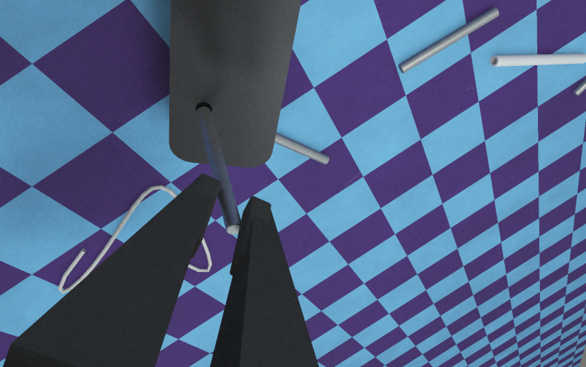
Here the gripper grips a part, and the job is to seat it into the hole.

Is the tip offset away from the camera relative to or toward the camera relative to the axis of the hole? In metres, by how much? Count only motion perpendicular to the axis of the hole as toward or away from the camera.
Away, 0.0008 m

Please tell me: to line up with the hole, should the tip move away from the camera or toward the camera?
Toward

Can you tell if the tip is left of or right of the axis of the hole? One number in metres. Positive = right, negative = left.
-0.0001

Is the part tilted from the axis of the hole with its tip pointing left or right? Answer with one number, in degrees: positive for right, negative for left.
-13

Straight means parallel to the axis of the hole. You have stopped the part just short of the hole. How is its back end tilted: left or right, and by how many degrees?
Right, 13°

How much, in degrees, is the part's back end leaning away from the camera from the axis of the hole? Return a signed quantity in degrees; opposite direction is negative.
3

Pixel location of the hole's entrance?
(203, 108)

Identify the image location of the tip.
(203, 111)

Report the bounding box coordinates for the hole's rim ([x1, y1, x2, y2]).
[195, 102, 212, 115]

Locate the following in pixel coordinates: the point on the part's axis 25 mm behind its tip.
(213, 150)

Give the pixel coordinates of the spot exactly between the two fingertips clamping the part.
(232, 197)

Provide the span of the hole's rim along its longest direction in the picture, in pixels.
17 px

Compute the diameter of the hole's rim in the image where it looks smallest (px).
13 px

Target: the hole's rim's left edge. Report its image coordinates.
(195, 107)

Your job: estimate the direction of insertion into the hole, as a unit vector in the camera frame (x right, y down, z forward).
[-0.10, -0.68, 0.72]

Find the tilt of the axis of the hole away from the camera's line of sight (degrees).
35 degrees

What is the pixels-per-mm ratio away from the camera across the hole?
1.9

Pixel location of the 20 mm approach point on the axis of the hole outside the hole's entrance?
(200, 137)

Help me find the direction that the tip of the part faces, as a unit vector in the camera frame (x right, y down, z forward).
[-0.31, -0.72, 0.62]

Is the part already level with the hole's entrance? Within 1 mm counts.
Yes

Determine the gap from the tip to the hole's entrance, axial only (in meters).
0.0007 m

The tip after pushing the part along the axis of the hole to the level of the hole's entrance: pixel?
(203, 110)

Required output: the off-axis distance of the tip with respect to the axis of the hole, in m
0.0009 m
